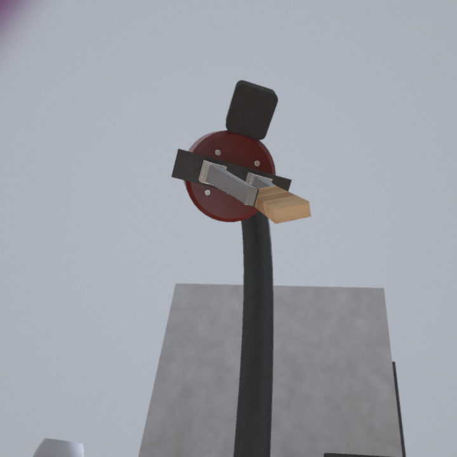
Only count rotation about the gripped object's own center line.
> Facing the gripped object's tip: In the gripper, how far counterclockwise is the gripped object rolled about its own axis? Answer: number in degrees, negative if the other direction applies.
+25
